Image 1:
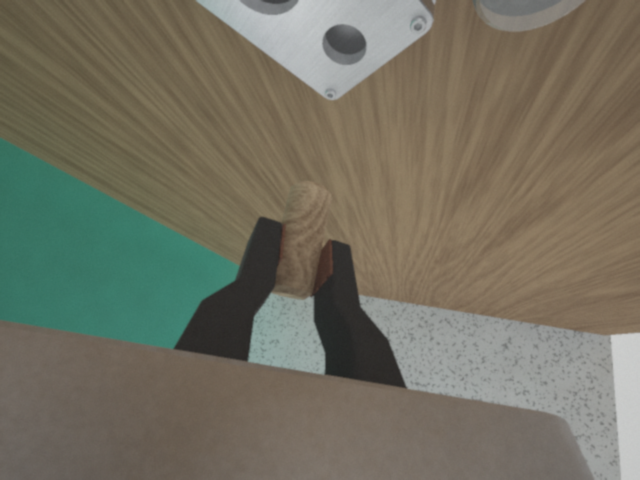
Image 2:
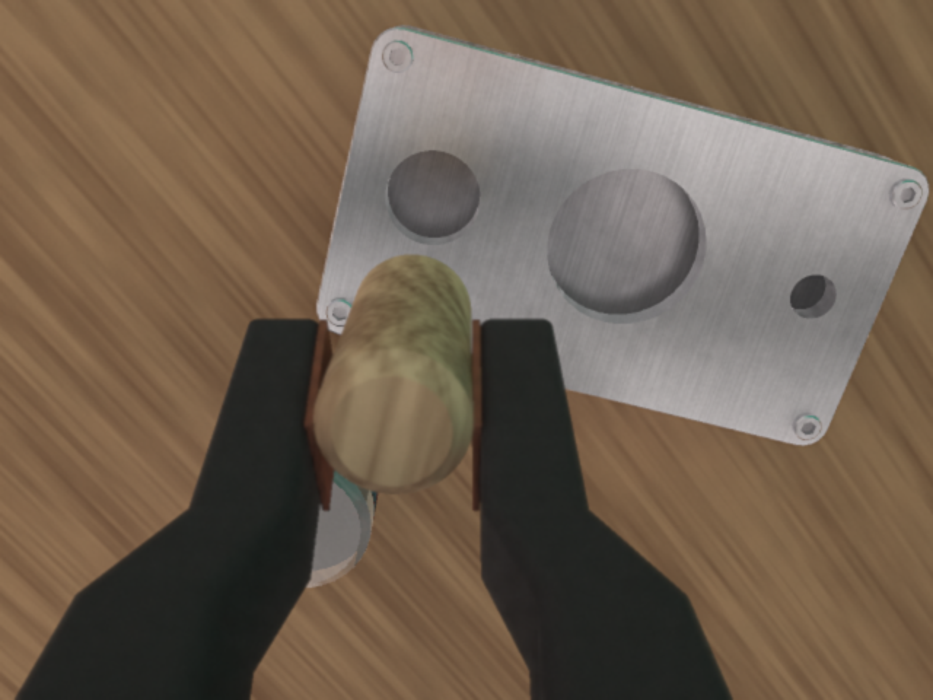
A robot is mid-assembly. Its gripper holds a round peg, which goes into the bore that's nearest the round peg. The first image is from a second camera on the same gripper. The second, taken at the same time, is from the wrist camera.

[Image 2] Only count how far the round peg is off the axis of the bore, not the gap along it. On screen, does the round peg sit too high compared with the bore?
No
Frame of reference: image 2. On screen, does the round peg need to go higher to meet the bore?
Yes
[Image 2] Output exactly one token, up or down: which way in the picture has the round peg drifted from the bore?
down
